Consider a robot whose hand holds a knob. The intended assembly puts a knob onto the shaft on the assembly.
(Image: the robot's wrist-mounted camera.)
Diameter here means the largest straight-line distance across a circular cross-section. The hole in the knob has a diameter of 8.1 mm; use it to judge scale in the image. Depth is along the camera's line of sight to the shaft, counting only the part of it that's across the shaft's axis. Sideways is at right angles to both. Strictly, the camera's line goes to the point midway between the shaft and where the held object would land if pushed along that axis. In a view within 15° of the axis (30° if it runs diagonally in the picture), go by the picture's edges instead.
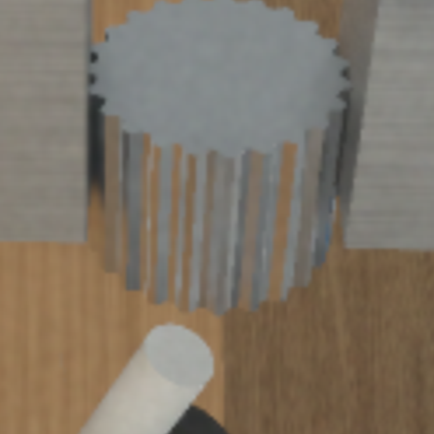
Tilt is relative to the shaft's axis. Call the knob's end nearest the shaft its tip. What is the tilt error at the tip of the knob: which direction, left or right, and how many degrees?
Right, 22°

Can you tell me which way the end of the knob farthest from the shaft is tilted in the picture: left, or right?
Left

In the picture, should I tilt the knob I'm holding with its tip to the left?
Yes

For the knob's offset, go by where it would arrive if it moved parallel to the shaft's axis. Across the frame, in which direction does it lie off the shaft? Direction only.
left

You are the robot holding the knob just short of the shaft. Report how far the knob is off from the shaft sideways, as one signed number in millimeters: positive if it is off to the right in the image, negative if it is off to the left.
-5.1 mm
